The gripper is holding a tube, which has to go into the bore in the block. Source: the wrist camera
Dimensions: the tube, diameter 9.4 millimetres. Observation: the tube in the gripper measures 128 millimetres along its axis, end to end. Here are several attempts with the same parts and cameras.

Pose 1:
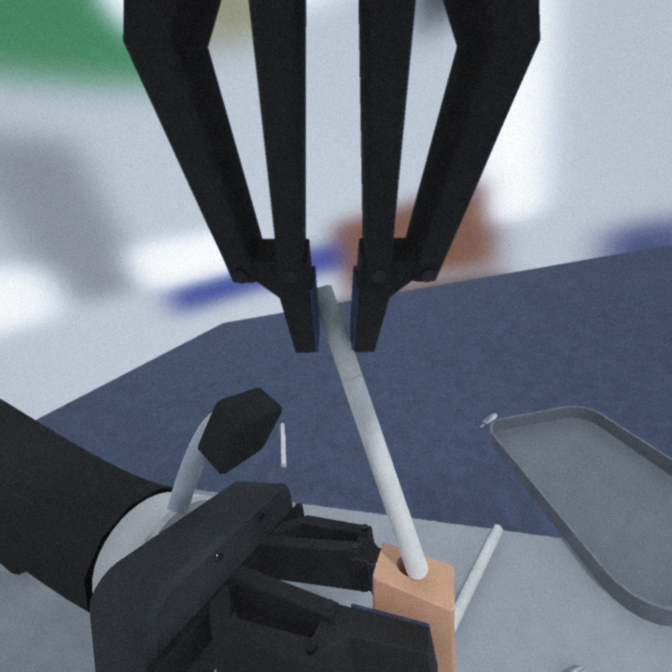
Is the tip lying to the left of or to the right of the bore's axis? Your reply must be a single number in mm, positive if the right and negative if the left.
4
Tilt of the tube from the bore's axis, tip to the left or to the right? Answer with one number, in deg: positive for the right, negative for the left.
17.7
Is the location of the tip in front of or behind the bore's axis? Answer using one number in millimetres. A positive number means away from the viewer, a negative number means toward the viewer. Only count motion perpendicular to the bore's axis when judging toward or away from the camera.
-3
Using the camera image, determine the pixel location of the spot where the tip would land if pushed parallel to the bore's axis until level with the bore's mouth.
[417, 573]

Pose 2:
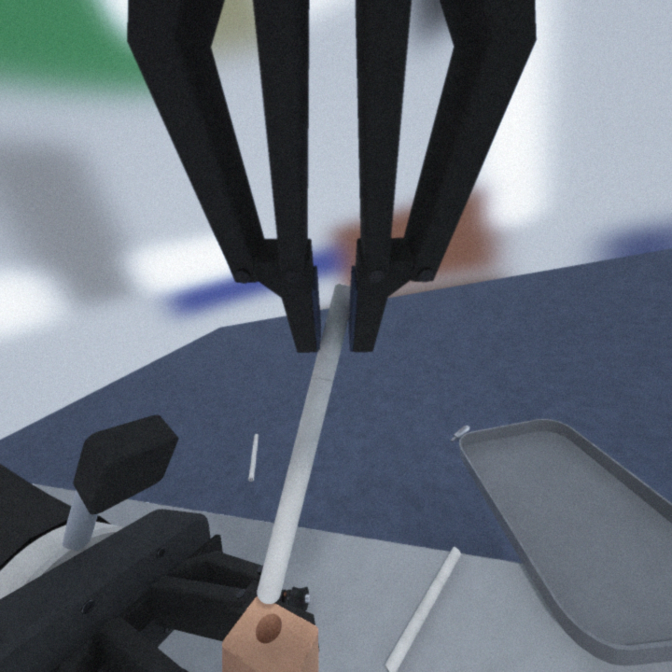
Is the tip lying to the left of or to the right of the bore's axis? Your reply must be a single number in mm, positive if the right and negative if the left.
0
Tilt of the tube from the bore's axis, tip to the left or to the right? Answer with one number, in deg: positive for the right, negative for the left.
-15.0
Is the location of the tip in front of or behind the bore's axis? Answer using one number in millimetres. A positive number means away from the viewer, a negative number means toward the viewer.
0
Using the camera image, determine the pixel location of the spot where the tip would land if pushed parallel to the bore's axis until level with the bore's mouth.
[269, 627]
